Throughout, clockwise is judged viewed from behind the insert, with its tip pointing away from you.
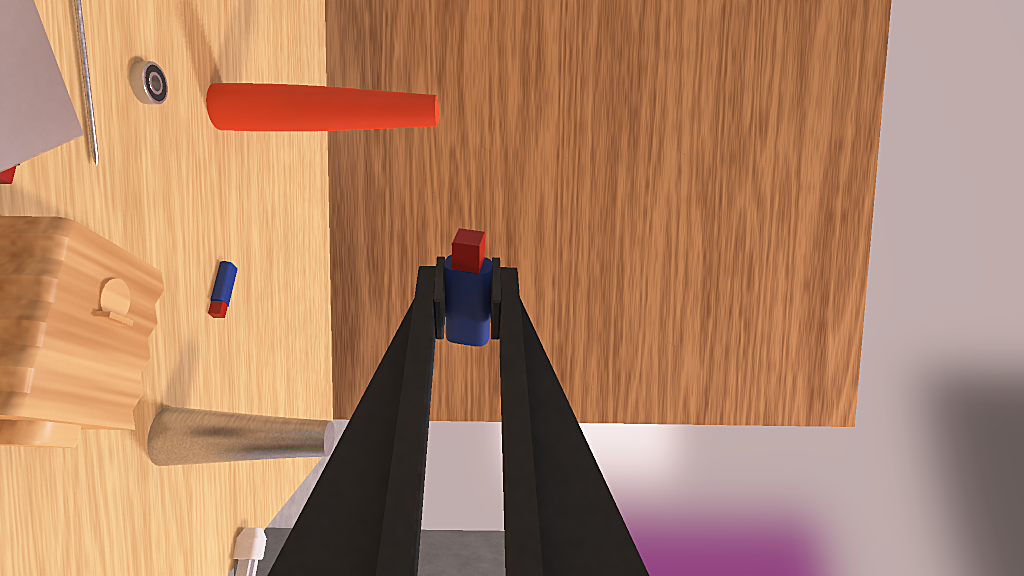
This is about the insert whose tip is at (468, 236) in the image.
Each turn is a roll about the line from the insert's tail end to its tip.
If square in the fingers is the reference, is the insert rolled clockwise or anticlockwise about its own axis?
anticlockwise

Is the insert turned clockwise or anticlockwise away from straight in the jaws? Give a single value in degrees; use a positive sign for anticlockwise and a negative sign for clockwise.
12
